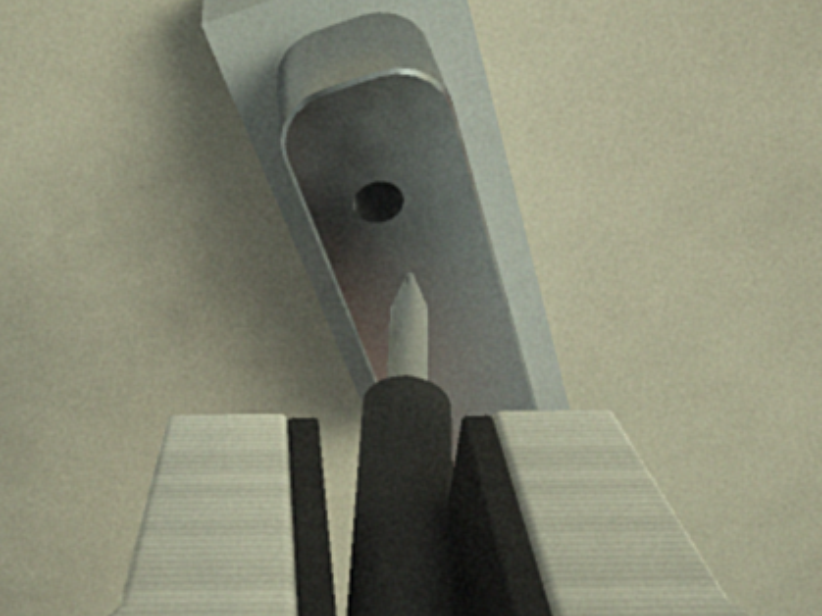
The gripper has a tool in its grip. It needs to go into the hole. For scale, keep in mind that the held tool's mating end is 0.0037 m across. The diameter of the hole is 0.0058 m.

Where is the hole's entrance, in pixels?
[378, 202]
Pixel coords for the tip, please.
[410, 274]
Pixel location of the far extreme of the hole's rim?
[383, 222]
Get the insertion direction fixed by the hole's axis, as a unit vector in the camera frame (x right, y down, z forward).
[0.00, -0.56, 0.83]
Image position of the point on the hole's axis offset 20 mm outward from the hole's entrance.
[403, 316]
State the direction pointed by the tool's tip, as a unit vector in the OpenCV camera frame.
[0.17, -0.59, 0.79]
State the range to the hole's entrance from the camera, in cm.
10.8 cm
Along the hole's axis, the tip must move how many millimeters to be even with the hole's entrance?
12.0 mm
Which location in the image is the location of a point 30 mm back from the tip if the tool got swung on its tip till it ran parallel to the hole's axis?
[468, 511]
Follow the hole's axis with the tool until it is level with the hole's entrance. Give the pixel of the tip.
[394, 210]
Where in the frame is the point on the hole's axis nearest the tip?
[392, 266]
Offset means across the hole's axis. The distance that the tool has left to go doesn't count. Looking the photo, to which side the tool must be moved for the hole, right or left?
Left
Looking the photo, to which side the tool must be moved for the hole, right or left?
Left
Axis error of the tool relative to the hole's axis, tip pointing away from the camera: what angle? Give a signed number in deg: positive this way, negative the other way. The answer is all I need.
0
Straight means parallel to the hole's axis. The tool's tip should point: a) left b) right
a
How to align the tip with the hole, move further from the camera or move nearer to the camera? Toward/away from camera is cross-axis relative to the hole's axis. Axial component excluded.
Nearer
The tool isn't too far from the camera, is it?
Yes, it is.
